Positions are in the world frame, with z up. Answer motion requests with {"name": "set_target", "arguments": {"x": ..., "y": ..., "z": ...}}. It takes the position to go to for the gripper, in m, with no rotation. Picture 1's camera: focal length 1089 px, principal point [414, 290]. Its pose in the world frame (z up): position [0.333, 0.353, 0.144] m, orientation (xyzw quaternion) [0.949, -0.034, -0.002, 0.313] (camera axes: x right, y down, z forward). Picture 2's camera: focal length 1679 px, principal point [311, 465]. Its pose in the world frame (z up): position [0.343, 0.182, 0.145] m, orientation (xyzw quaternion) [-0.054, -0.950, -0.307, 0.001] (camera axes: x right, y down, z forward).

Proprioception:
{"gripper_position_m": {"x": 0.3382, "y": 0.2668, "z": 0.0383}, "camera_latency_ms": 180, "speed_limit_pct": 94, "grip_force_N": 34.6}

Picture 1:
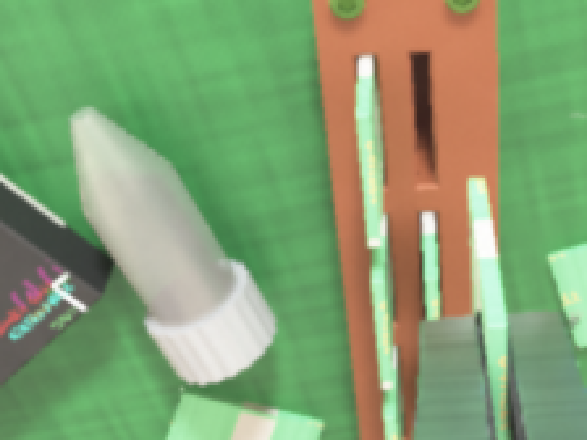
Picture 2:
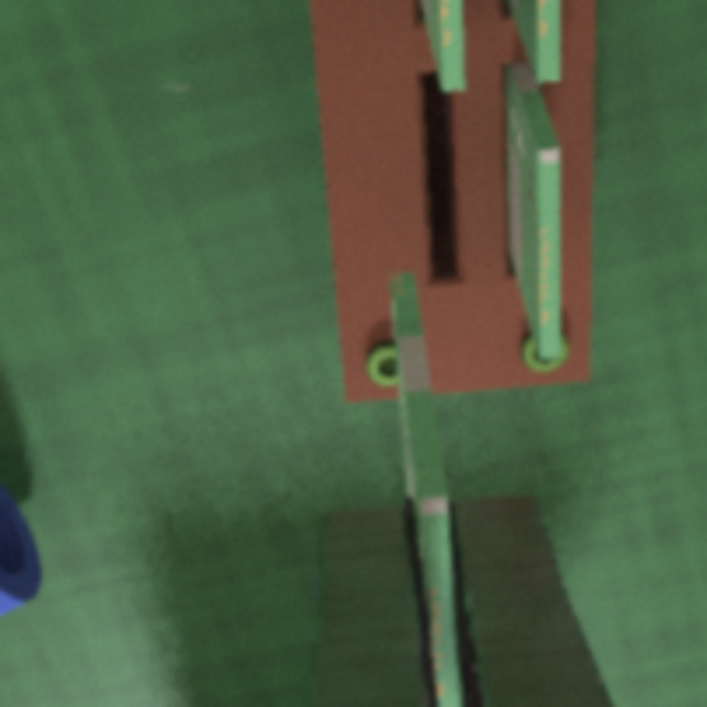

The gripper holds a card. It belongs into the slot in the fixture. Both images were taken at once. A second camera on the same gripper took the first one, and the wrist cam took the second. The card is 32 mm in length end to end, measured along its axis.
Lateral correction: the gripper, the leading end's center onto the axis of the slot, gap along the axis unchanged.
{"name": "set_target", "arguments": {"x": 0.3314, "y": 0.2667, "z": 0.0383}}
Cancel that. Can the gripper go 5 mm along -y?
{"name": "set_target", "arguments": {"x": 0.3382, "y": 0.2618, "z": 0.0383}}
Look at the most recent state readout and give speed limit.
94%
